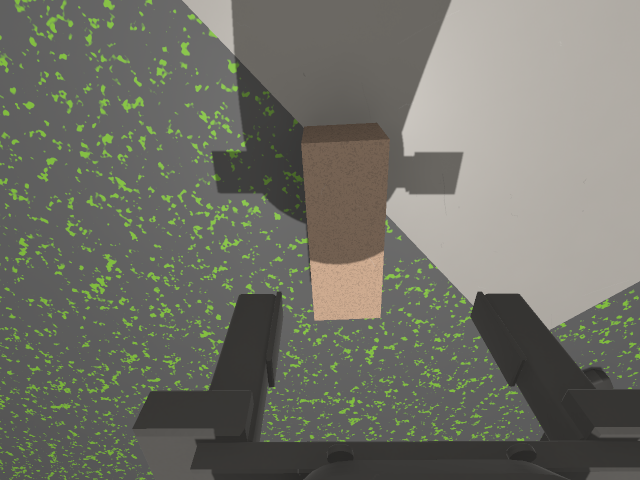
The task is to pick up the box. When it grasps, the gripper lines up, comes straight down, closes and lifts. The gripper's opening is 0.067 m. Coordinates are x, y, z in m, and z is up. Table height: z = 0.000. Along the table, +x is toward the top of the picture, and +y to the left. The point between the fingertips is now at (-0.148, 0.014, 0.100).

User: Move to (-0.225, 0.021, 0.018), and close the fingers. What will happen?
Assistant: The fingers miss it, and close on air.

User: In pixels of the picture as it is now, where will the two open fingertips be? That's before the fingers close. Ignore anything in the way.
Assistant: (288, 312) and (388, 312)

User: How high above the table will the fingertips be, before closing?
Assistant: 0.018 m
